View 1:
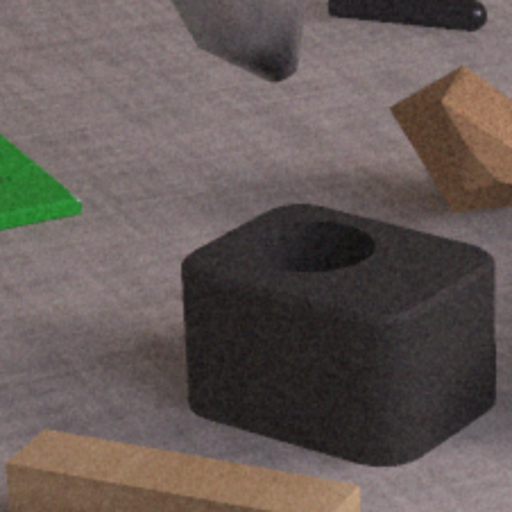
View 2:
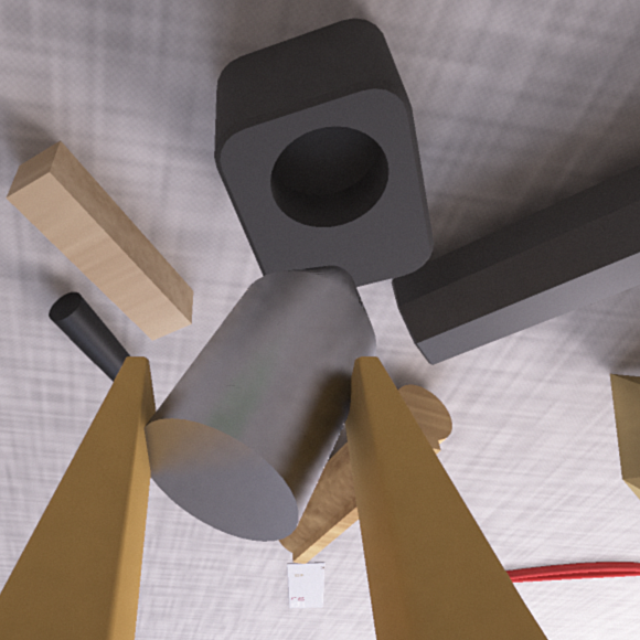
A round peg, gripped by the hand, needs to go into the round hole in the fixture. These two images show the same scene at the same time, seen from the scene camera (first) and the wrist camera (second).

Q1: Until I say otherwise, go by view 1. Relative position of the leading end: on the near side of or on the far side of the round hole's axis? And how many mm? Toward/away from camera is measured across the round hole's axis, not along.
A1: far side, 0.9 mm
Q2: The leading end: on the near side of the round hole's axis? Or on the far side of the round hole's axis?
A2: far side
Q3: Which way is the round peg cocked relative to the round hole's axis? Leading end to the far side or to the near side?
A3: far side
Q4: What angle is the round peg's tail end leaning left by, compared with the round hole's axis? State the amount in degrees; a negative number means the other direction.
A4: 23
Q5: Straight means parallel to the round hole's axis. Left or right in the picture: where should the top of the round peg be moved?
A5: Right
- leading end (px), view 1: (282, 70)
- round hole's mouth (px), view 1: (310, 246)
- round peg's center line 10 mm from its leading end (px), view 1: (260, 31)
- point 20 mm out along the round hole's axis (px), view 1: (307, 155)
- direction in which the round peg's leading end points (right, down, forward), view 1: [0.34, 0.67, 0.66]
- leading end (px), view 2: (335, 282)
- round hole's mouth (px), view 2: (329, 180)
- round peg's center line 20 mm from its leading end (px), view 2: (293, 351)
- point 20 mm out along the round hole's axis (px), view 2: (339, 235)
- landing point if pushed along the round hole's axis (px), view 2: (316, 168)
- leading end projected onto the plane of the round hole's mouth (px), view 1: (288, 245)
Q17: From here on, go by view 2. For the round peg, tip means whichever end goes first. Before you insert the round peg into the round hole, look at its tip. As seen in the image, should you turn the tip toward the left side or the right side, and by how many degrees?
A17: The left side, 25 degrees
